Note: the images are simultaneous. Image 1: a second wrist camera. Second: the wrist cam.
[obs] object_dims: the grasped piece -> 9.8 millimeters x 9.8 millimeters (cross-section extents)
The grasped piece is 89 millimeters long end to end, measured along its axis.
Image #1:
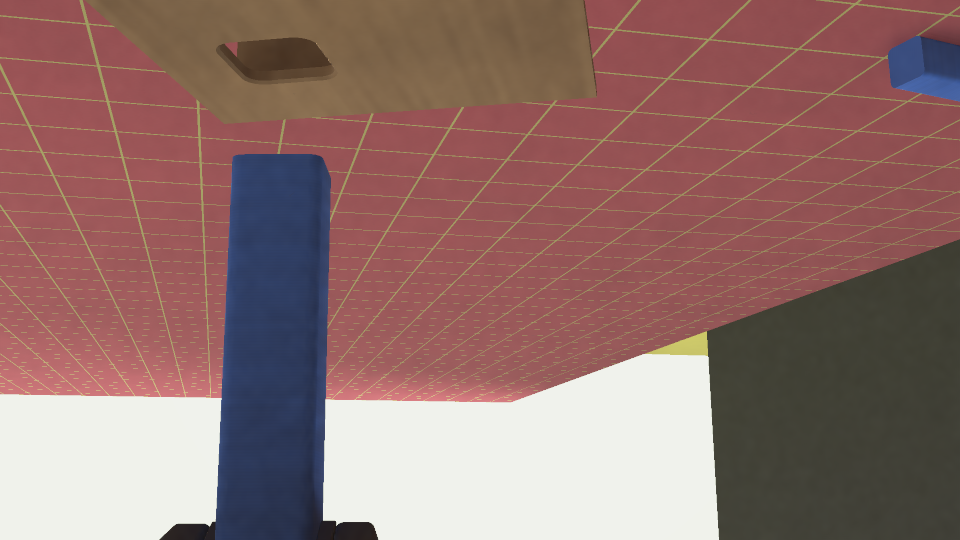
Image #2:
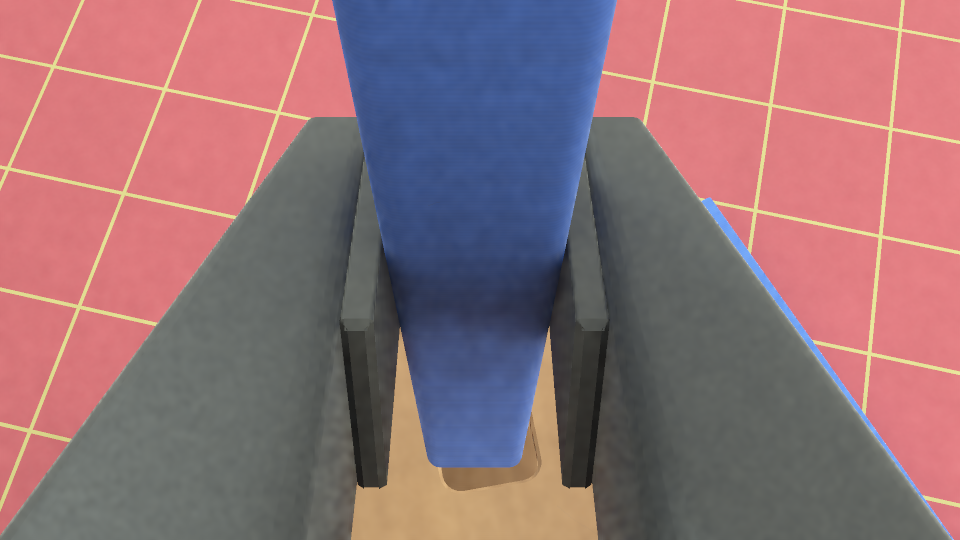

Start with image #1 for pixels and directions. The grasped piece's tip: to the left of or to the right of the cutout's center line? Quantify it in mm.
1.0 mm right

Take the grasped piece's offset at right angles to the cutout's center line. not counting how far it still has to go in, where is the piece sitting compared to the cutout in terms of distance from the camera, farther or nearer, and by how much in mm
nearer, 1.4 mm

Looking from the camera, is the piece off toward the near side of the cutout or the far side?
Near side

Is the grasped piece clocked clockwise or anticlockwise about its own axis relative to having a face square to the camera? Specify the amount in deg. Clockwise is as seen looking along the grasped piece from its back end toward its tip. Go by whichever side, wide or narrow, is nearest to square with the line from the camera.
10° anticlockwise

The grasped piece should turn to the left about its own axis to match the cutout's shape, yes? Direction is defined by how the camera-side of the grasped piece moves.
yes

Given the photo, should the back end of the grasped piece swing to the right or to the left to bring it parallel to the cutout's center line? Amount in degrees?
0°
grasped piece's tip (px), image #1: x=283, y=168
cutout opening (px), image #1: x=278, y=62
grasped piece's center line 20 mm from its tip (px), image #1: x=277, y=345
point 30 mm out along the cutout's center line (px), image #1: x=269, y=316
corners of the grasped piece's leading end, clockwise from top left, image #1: x=229, y=154, x=321, y=153, x=332, y=181, x=248, y=182
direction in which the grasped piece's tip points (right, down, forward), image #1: [-0.01, -0.97, 0.22]
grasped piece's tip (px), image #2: x=474, y=420
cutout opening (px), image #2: x=484, y=437
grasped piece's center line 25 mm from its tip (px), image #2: x=474, y=348
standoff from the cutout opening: 13.4 mm
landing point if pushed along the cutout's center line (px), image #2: x=474, y=447
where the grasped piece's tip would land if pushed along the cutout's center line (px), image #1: x=287, y=57
